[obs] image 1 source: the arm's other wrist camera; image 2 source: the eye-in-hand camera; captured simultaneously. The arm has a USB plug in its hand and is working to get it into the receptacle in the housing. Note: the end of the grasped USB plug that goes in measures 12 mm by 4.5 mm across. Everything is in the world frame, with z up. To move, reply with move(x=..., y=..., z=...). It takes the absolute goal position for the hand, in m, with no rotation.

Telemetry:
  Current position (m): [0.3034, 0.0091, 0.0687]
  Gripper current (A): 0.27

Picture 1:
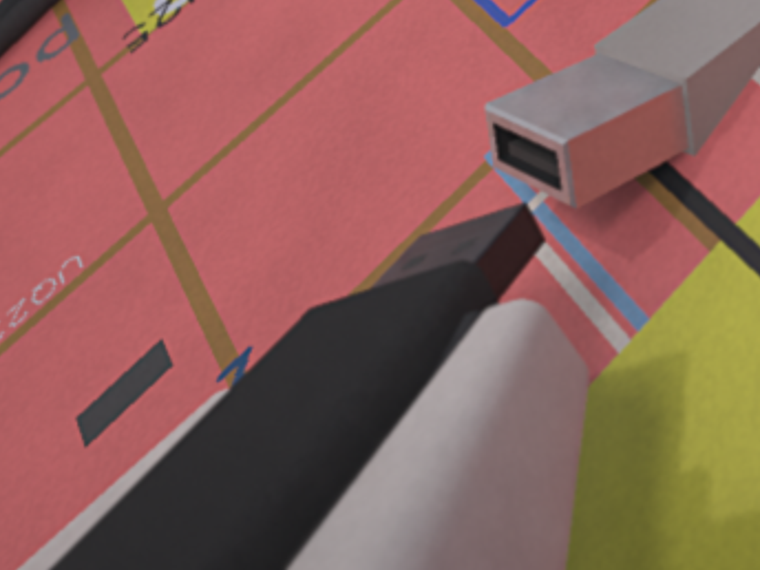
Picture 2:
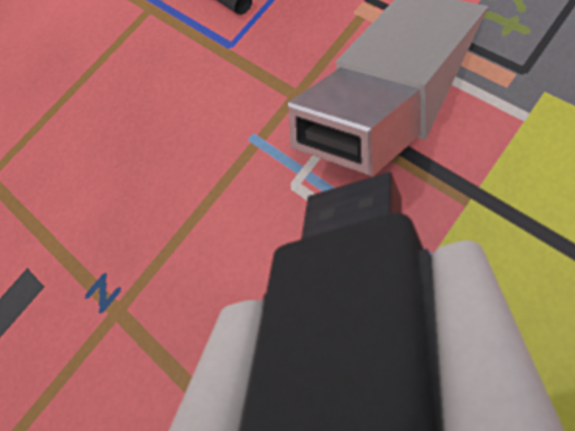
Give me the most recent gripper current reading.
0.27 A
